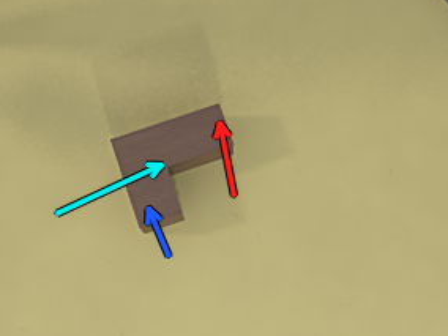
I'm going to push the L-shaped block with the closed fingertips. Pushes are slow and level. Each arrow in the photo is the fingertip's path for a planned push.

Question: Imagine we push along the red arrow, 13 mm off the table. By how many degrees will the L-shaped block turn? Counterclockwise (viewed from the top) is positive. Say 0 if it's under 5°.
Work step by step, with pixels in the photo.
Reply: The push goes from (233, 194) to (219, 123).
In the photo, it goes mostly up.
The center of mass is at (168, 163).
The push's line passes right of the center of mass.
Pushing up, right of the center of mass, turns it counterclockwise.
Answer: 28
